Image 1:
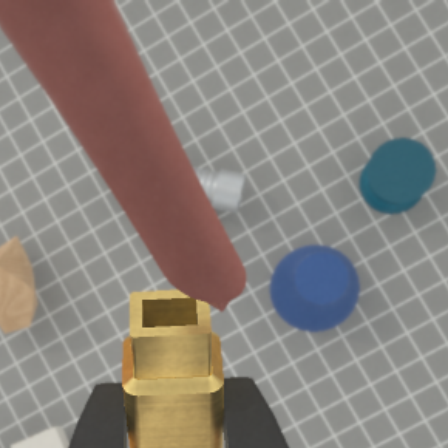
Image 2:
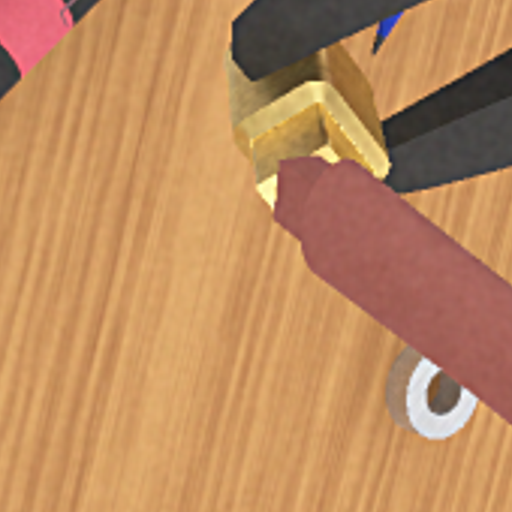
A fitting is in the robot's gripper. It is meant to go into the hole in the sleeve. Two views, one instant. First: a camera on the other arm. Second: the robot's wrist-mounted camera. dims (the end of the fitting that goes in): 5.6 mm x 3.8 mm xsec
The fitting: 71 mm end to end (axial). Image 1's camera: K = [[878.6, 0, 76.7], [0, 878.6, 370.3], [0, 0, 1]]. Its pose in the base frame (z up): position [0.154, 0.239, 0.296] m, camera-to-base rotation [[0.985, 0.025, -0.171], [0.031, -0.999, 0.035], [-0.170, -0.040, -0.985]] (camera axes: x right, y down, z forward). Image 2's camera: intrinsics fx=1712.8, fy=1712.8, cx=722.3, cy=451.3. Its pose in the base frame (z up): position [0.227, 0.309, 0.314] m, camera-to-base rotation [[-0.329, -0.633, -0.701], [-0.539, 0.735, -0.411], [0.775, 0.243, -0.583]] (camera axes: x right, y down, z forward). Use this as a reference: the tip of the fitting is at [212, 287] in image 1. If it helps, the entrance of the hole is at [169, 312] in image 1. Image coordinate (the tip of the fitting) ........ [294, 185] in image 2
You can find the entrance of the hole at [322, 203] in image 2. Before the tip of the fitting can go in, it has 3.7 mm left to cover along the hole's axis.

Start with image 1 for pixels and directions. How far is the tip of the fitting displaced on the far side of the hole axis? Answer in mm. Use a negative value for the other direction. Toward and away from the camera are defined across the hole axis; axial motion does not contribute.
0.0
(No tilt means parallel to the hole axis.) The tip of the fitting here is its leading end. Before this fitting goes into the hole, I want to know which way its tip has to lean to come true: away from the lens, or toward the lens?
Toward the lens
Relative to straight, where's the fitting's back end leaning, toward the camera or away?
It's leaning toward the camera.
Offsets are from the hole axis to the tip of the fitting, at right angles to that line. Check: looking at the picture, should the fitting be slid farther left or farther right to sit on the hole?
Farther left
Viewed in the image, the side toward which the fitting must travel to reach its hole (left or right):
Left
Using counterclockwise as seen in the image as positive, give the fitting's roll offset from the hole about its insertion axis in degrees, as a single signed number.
-43
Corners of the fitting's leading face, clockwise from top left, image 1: [202, 262], [242, 285], [222, 313], [183, 288]
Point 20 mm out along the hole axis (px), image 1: [162, 169]
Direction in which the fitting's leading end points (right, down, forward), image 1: [0.34, 0.26, 0.90]
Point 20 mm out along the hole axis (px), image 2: [346, 341]
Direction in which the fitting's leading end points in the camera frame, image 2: [-0.68, -0.51, 0.52]
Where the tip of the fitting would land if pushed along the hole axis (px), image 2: [290, 162]
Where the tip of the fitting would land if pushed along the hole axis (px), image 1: [212, 311]
